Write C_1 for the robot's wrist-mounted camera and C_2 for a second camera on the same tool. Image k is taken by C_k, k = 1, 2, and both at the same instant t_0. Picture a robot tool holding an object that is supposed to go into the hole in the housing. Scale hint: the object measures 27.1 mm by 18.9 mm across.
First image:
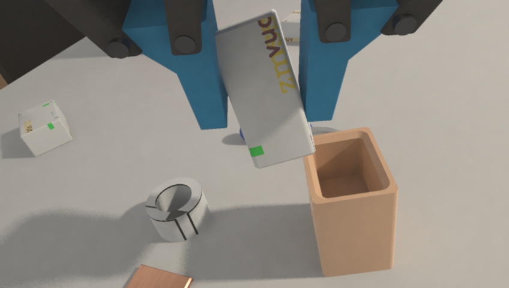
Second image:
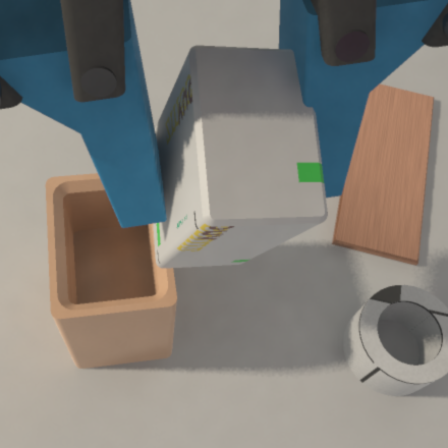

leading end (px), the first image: [285, 145]
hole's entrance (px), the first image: [343, 161]
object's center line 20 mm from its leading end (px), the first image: [266, 89]
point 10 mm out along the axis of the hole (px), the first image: [342, 139]
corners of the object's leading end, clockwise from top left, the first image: [262, 137], [307, 124], [313, 154], [258, 169]
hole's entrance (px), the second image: [108, 238]
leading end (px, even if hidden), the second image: [195, 203]
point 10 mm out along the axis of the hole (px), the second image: [105, 217]
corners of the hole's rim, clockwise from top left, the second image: [61, 189], [146, 182], [159, 292], [67, 302]
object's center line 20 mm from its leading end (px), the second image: [220, 175]
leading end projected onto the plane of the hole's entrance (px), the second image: [192, 229]
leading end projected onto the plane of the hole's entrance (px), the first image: [290, 171]
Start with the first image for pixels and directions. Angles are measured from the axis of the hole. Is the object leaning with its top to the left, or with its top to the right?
Top to the left
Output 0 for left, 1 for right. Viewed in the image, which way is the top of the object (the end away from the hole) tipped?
0
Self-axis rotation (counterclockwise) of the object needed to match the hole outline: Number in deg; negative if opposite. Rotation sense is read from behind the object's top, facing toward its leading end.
+1.1
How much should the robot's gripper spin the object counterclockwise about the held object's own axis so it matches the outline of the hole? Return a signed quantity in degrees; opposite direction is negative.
+1.1
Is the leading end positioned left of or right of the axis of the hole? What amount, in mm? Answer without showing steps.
19 mm left
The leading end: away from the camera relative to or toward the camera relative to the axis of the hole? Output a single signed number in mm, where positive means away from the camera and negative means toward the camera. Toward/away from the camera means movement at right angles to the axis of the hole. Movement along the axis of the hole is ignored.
-2
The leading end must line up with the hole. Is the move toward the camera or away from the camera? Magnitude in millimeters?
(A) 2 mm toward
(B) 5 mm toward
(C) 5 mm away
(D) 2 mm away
D
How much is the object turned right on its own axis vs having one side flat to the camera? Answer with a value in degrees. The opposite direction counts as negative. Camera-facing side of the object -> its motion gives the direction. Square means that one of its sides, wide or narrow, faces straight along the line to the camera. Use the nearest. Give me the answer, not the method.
-6.6
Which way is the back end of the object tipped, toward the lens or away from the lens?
Away from the lens
